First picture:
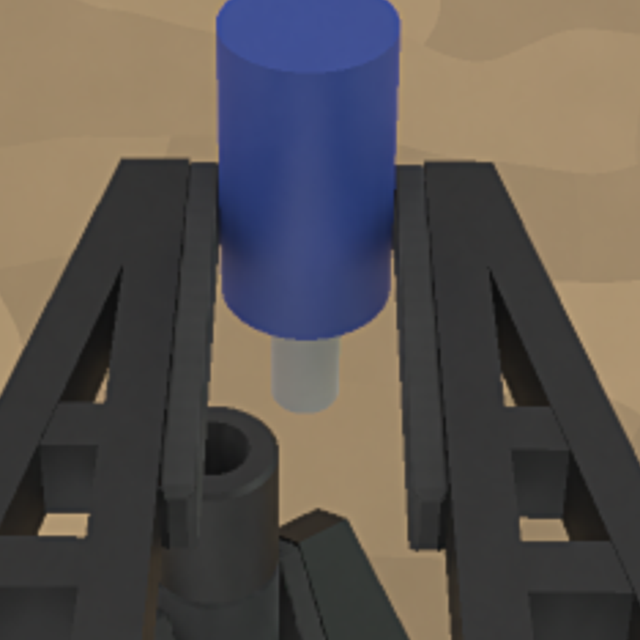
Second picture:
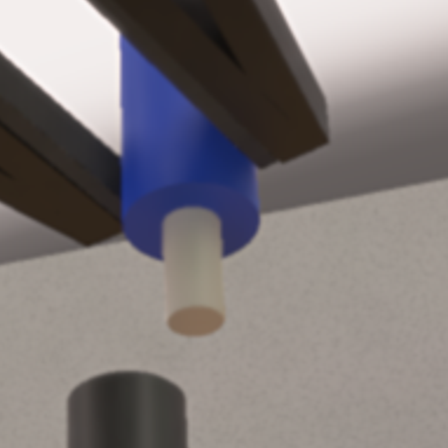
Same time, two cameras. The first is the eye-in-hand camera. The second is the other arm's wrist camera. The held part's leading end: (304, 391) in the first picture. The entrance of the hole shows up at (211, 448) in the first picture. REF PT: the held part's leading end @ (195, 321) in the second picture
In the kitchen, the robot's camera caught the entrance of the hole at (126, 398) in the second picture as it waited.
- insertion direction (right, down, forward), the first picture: [-0.01, 0.84, 0.55]
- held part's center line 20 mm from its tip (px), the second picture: (187, 124)
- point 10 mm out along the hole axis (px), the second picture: (124, 294)
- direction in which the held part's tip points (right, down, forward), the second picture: [0.02, 0.89, -0.45]
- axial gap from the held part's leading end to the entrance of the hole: 5.0 mm
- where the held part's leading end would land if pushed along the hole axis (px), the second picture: (197, 375)
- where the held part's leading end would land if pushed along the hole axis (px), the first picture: (304, 445)

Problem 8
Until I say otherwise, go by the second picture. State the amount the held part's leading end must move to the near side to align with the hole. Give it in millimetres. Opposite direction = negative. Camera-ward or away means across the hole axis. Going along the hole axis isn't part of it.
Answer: -3.2

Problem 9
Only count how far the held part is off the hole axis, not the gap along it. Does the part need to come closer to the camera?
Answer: No.
